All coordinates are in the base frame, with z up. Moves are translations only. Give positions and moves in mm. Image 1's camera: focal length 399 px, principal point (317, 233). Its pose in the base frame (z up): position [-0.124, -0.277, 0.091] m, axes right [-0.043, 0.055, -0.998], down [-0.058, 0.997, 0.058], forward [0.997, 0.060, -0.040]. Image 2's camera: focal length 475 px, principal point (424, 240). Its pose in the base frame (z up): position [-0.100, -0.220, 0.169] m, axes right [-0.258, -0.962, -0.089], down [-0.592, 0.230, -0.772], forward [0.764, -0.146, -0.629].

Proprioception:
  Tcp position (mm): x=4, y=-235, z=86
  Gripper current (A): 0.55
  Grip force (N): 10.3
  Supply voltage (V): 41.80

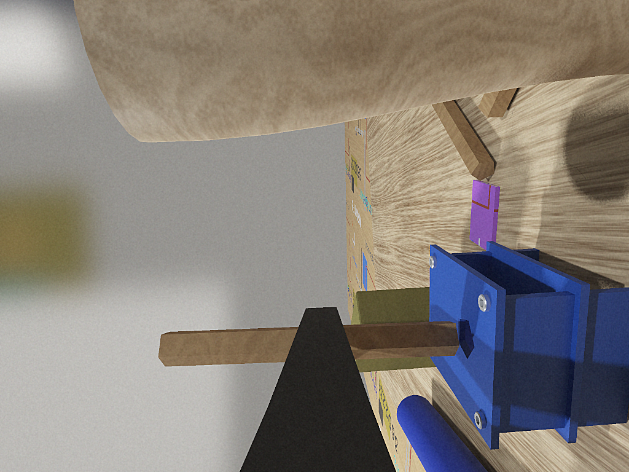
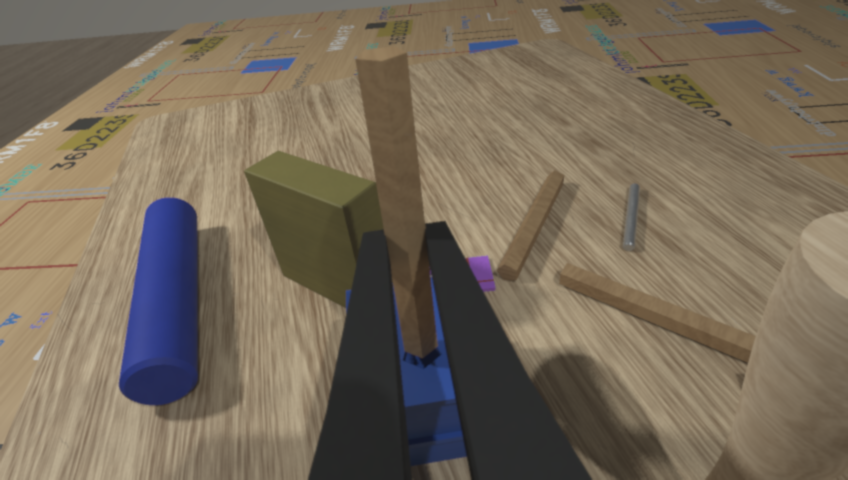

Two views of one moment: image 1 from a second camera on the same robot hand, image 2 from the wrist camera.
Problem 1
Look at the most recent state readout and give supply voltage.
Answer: 41.80 V

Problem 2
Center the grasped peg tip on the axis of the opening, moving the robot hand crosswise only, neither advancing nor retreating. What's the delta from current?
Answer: x=0, y=0, z=0

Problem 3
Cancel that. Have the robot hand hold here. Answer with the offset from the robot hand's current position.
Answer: x=0, y=0, z=0
